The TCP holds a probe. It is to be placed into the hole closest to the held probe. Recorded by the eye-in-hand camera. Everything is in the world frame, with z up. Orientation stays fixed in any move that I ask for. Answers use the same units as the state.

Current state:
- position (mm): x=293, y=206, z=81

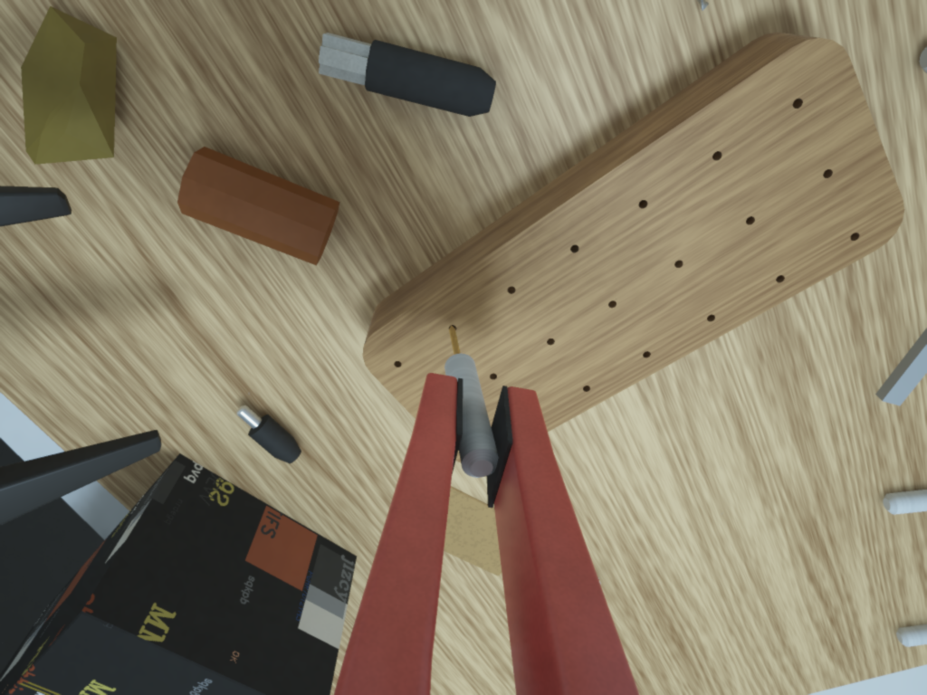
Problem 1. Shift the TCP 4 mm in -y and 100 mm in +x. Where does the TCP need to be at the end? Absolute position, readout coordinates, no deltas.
x=393, y=202, z=81
